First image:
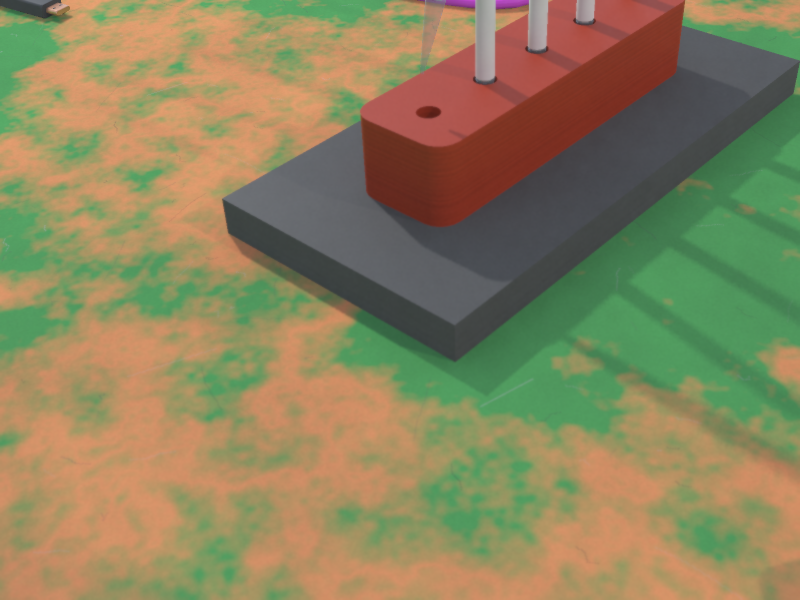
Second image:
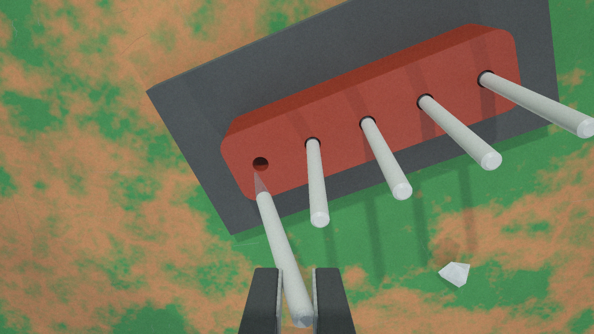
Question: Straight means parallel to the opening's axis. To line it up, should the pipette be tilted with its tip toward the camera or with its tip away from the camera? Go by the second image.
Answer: Tilt it 4° with its tip toward the camera.
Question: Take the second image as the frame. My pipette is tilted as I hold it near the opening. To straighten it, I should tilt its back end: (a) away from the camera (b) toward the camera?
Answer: a
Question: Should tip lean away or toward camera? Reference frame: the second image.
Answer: toward
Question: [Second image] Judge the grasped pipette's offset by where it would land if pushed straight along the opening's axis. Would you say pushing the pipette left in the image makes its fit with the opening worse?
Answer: Yes
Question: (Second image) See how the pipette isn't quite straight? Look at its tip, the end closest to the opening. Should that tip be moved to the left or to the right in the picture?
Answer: Right
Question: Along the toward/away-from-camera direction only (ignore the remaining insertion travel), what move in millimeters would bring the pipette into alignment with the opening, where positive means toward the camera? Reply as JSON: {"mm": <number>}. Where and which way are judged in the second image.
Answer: {"mm": -1}
